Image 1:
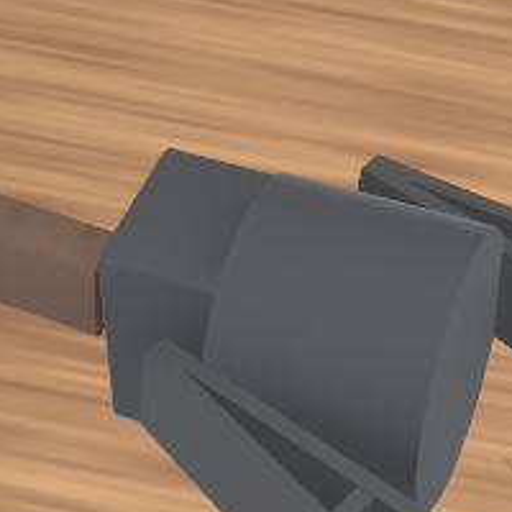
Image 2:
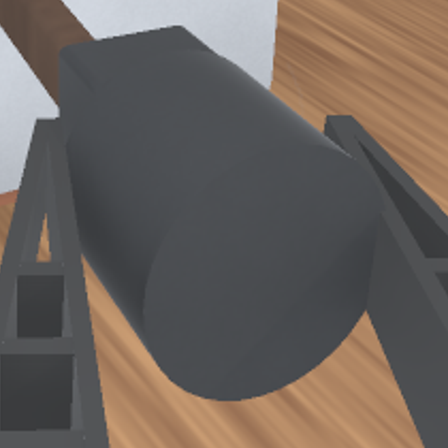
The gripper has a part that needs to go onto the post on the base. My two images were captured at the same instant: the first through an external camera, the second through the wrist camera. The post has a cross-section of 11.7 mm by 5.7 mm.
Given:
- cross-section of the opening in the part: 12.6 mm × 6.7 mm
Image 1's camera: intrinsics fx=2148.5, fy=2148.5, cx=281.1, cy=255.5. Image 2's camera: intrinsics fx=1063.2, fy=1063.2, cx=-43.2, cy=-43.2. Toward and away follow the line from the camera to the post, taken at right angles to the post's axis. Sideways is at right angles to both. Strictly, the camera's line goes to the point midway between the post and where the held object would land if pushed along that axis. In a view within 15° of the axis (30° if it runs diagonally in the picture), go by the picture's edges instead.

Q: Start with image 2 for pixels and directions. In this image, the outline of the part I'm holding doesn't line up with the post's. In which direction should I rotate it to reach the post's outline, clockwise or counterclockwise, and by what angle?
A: Counterclockwise, 3°.
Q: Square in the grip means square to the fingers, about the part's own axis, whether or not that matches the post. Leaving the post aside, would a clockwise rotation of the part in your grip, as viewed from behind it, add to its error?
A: No
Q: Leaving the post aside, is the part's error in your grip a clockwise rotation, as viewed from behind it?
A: No
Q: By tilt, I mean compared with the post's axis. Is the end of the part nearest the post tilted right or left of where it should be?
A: left
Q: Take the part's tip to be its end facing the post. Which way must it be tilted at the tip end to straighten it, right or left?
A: right
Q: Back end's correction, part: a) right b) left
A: b
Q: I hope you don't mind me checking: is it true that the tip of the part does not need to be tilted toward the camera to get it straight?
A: No
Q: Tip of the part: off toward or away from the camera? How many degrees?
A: Away, 4°
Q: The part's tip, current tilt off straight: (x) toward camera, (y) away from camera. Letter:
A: y
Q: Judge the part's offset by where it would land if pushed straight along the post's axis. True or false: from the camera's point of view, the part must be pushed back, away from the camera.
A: True
